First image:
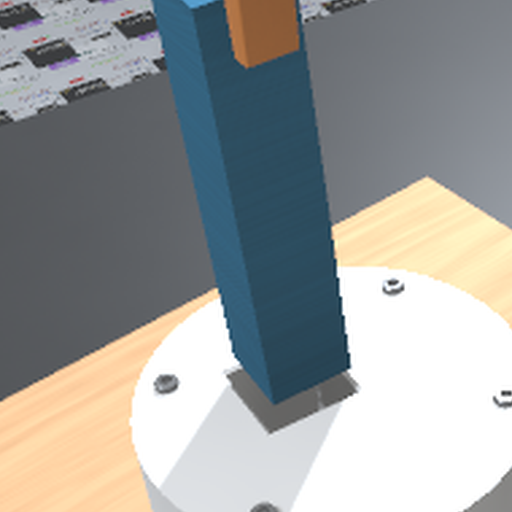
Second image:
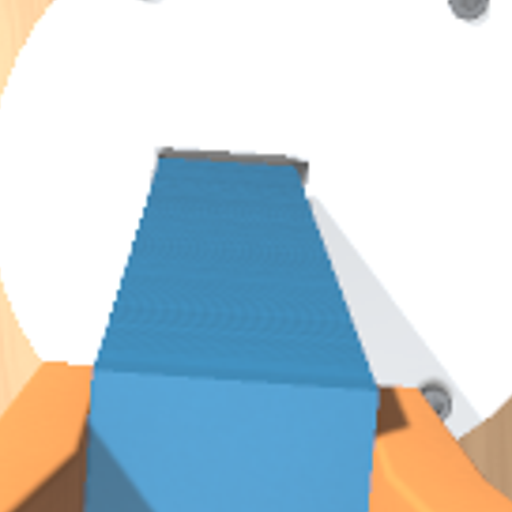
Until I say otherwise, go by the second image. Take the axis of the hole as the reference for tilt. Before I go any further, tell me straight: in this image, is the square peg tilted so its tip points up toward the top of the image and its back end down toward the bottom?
Yes
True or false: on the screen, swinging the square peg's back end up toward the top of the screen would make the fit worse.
False
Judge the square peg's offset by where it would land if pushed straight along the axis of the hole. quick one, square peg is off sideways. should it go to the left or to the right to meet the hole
to the right
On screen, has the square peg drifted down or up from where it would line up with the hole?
Up
